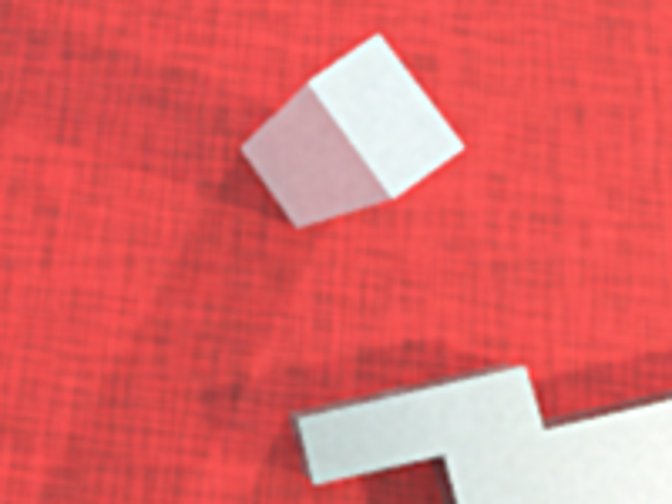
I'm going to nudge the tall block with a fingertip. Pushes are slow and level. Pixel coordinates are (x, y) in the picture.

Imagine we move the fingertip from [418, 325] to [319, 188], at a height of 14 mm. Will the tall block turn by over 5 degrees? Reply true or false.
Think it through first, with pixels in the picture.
In the picture, it goes mostly up.
The center of mass is at [330, 147]. Projected to the push's height, it's at [303, 164].
The push's line passes through the center of mass.
Pushing up, through the center of mass, slides it with almost no turn.
Answer: false
